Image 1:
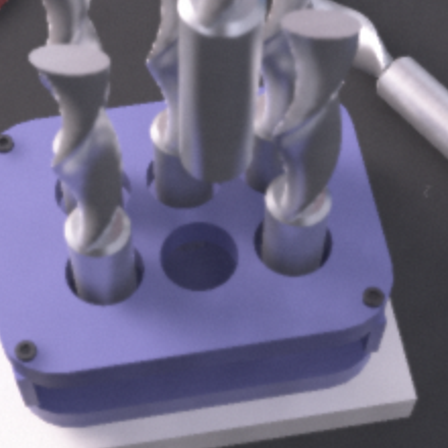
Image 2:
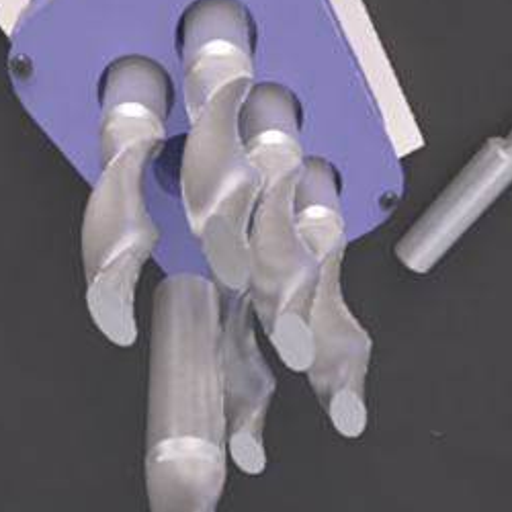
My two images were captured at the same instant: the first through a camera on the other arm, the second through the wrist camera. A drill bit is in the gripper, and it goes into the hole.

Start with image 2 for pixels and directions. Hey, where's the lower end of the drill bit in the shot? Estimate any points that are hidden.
[185, 294]
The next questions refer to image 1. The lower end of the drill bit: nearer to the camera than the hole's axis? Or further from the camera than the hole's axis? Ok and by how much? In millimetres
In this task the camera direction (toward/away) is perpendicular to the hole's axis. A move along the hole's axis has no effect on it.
Nearer, 1.9 mm
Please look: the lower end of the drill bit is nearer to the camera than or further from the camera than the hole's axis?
Nearer
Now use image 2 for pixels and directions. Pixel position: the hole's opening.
[188, 167]
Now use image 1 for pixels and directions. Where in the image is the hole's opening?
[199, 256]
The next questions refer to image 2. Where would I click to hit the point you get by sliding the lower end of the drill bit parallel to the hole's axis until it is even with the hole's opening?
[186, 182]
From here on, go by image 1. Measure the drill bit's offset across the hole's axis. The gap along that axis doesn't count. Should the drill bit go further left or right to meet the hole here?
left
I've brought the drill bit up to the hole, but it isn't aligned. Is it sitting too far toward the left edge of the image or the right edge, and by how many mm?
The right edge, 3.1 mm
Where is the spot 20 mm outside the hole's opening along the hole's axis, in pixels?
[198, 204]
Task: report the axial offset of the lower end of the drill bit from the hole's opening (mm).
39.1 mm
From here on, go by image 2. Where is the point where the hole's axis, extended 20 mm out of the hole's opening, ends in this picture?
[188, 219]
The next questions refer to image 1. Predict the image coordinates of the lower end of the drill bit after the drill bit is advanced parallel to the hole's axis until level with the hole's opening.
[214, 264]
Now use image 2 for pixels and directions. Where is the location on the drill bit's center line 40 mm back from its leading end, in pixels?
[185, 466]
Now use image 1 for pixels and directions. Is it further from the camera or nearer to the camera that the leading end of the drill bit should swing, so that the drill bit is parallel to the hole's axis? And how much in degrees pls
0.0°
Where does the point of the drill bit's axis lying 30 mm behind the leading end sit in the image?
[220, 44]
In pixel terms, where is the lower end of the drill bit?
[215, 156]
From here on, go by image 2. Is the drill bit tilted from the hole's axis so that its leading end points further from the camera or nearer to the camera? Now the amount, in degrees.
Nearer, 0.9°
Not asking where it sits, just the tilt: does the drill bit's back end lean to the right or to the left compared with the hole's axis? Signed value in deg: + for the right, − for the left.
+0.4
